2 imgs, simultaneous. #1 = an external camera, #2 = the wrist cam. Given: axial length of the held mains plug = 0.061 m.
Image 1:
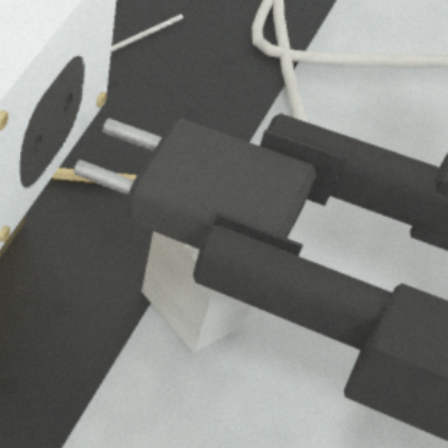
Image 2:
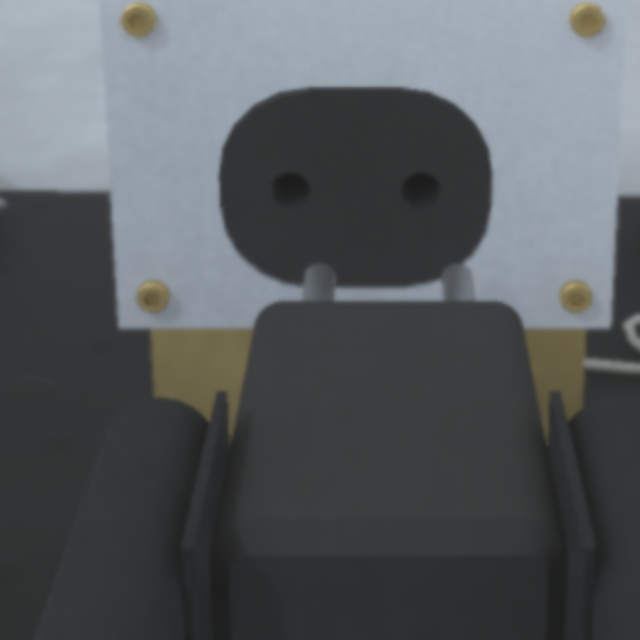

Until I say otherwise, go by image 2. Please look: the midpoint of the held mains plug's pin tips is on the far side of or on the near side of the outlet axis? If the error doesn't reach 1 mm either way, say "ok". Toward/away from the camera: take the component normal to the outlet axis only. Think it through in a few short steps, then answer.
Image 2: tip at [388, 276], outlet at [355, 190]
Image 1: tip at [90, 145], outlet at [53, 123]
Let g be the gap along the axis, d the offset away from image 2's camera, and s the offset to the right in image 2
s ≈ 5.0 mm
In image 2 it looks 11.4 mm out along the axis: 0.42 g + 0.91 d - 0.03 s = 11.4
In image 1 it looks 12.5 mm out along the axis: 0.95 g + 0.22 d + 0.23 s = 12.5
Solving: g = 10.1 mm, d = 8.0 mm
Answer: far side
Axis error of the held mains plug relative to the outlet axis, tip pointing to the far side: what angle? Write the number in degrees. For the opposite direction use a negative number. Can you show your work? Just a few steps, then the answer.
Tip at [388, 276]
50 mm back along its center line: [388, 525]
If it were straight, that would be at [388, 525]
The difference has a component of 0.0 px to the far side
At about 8.57 px/mm, that's 0.0 / 8.57 = 0.0 mm
Its back end leans asin(0.0 / 50) = 0° that way
Answer: 0
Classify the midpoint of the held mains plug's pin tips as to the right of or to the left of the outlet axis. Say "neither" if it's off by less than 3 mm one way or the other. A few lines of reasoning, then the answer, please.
Tip at [388, 276], outlet at [355, 190]
Gap along the axis ≈ 10.1 mm
Pushed straight in, it lands at [388, 241]
Its miss has a component of 34.2 px right
Scale that way ≈ 6.84 px/mm
Offset = 34.2 / 6.84 = 5.0 mm
Answer: right
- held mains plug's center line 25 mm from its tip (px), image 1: [170, 175]
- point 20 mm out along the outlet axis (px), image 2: [351, 256]
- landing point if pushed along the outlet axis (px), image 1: [59, 133]
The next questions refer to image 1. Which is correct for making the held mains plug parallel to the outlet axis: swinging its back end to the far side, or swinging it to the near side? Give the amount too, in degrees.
0 degrees
